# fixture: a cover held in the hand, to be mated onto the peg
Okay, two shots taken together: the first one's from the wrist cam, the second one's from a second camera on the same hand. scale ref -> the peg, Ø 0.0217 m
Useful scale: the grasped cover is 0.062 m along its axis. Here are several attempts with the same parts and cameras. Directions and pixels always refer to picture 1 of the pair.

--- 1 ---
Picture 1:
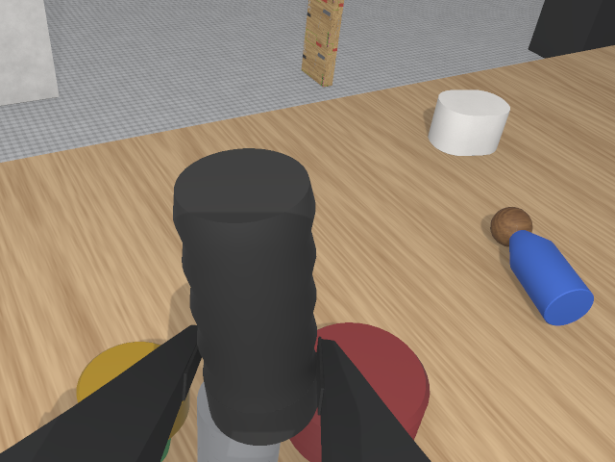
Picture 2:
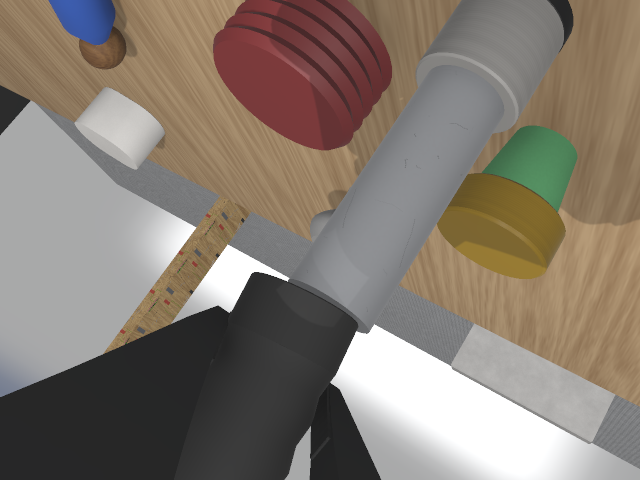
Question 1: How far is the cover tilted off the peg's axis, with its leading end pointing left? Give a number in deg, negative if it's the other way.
-7

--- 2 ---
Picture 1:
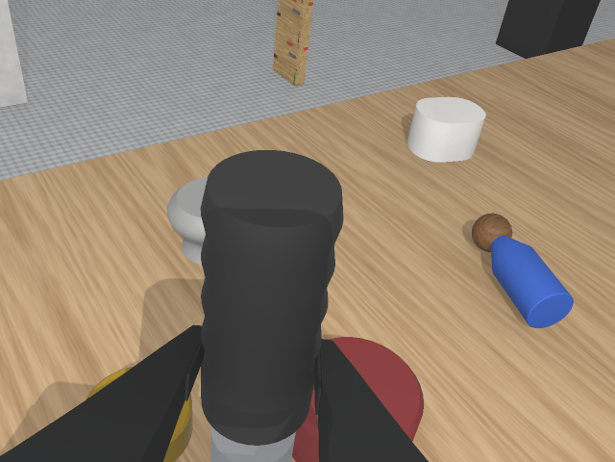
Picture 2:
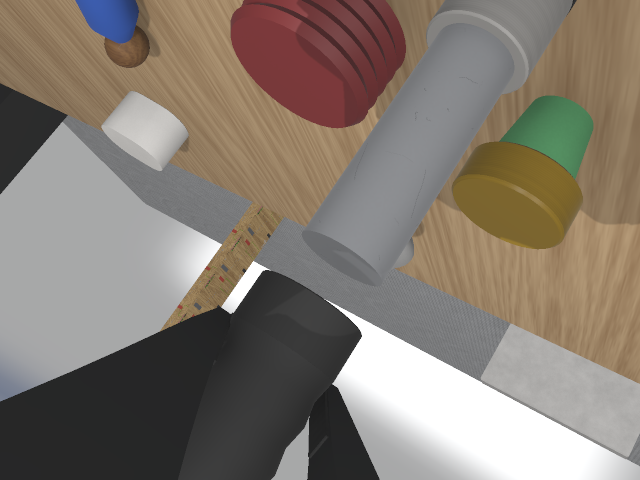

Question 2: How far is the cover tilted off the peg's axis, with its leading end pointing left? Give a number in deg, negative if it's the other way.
0

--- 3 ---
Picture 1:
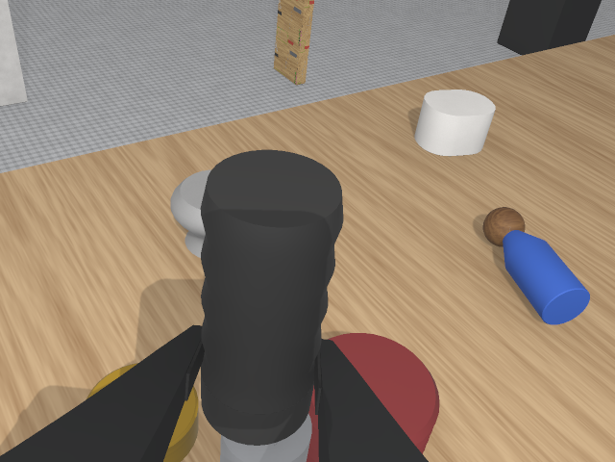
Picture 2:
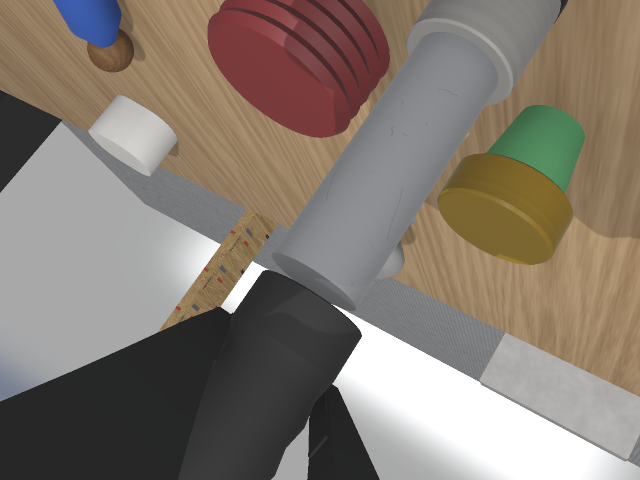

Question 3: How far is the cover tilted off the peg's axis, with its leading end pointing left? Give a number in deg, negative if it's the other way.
0

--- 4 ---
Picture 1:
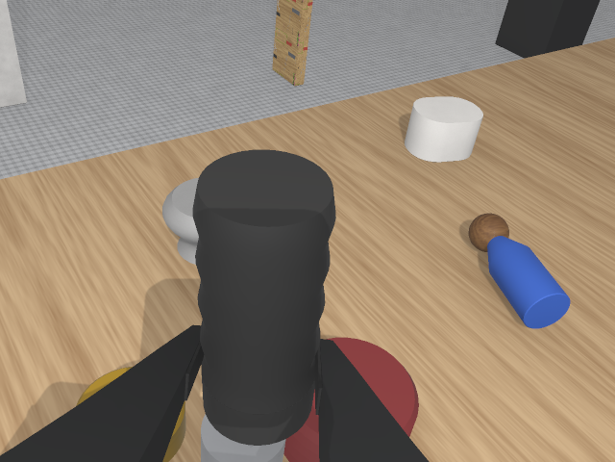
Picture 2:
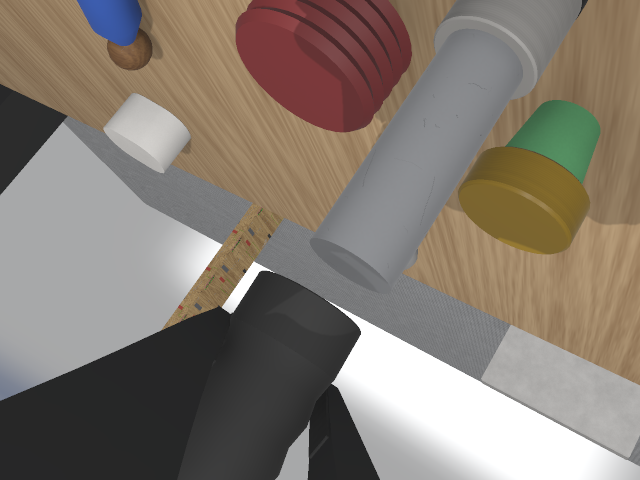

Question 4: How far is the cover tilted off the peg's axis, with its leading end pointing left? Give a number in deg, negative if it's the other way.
-2

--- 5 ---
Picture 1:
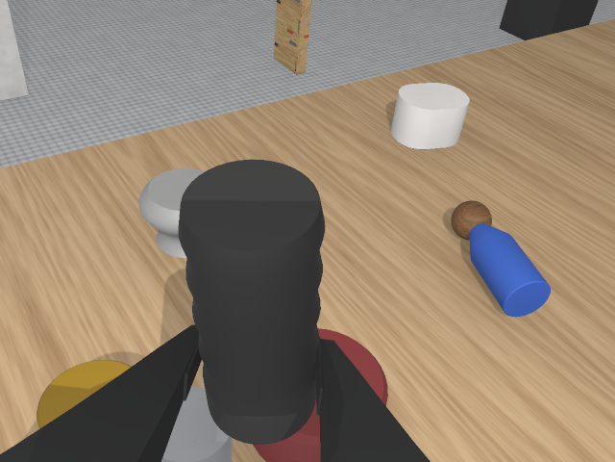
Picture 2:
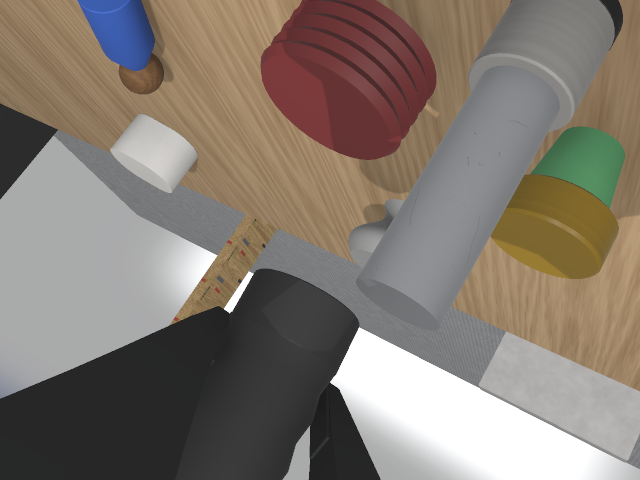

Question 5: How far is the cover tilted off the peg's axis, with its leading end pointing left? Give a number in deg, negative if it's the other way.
-4

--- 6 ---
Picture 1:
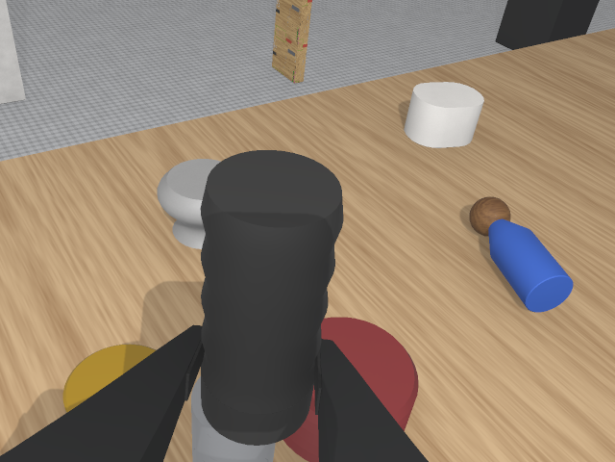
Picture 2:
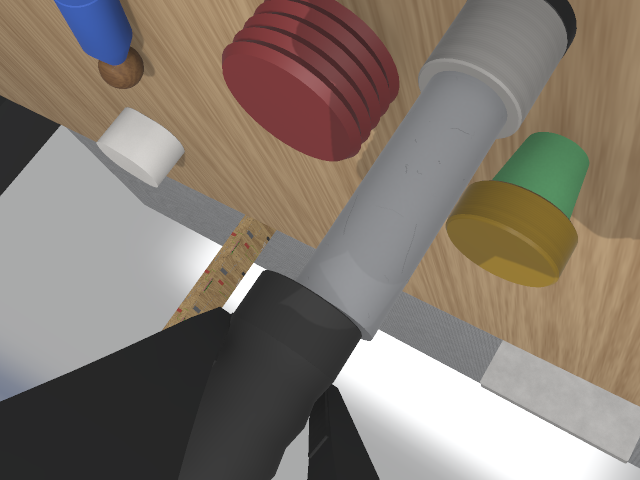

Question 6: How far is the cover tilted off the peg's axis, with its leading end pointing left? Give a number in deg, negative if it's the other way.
0
